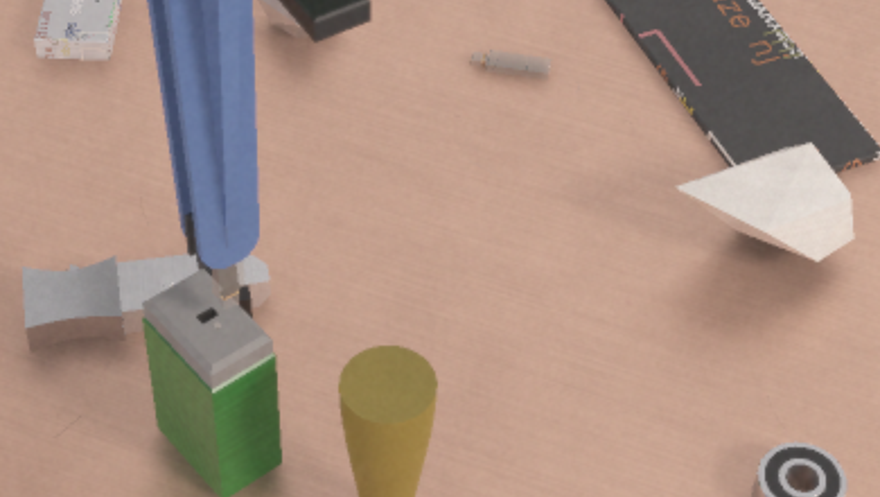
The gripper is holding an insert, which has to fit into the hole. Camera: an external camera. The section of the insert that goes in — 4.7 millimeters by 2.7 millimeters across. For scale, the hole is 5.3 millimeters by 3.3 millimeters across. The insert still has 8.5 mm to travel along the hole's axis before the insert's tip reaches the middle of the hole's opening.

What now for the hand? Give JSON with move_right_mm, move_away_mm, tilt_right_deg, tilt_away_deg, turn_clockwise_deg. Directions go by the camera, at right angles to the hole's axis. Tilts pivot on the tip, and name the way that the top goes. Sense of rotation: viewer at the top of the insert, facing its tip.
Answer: {"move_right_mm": -6.2, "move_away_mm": 3.8, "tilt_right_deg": -2, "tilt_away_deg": -4, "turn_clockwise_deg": -1}
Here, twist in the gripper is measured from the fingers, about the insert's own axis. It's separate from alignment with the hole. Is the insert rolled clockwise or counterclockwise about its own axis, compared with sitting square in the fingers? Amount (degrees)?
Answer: Unclear from this view: somewhere between 21° clockwise and 19° counterclockwise. A closer look or another angle would help.
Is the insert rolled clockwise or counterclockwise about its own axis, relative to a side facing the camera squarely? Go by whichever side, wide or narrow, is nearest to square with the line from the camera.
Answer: Counterclockwise
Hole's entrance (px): [207, 315]
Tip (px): [229, 304]
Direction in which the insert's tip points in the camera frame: [-0.07, 0.72, 0.69]
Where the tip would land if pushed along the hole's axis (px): [231, 324]
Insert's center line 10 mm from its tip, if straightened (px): [227, 279]
